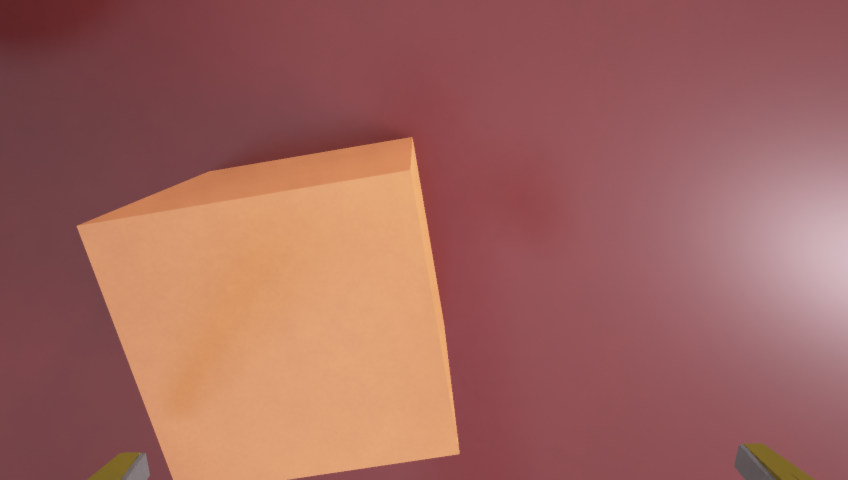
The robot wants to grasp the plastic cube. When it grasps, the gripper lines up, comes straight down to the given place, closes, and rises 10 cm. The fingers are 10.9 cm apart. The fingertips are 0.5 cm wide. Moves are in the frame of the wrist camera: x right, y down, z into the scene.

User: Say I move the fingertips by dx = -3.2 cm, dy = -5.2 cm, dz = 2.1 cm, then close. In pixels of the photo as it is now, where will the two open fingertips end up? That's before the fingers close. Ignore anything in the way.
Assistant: (57, 191) and (537, 188)

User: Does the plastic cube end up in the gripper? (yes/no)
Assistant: yes

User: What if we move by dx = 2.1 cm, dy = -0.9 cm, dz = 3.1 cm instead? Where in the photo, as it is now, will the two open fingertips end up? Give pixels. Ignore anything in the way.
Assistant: (300, 372) and (742, 367)

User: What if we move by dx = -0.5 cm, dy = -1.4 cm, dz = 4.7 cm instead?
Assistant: (222, 338) and (613, 333)

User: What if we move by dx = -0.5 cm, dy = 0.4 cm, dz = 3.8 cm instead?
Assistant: (208, 412) and (625, 407)

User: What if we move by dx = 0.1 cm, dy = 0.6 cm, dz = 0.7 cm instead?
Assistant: (171, 479) and (718, 471)
